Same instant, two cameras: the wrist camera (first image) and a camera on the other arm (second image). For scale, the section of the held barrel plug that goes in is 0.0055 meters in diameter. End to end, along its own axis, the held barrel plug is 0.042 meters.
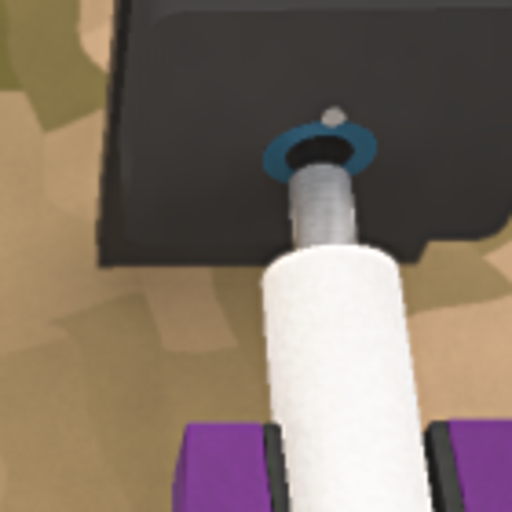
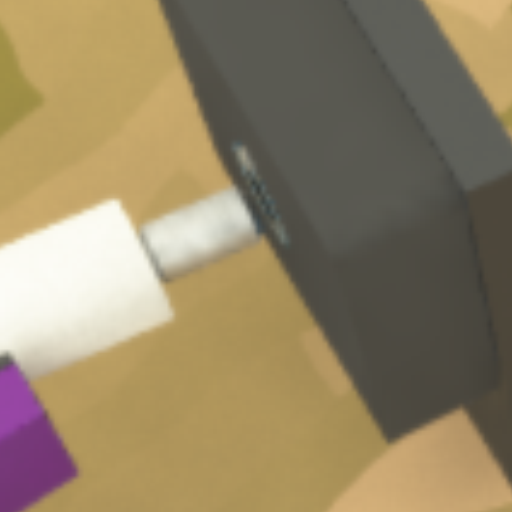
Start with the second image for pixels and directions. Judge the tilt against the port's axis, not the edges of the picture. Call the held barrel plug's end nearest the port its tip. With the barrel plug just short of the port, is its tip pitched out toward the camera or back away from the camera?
Out toward the camera
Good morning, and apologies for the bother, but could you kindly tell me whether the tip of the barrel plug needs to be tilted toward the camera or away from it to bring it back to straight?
Away
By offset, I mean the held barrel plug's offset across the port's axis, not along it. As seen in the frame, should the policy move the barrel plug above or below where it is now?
Above
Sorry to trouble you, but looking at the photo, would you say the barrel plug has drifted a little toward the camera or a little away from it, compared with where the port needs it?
away
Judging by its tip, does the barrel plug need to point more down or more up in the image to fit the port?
up
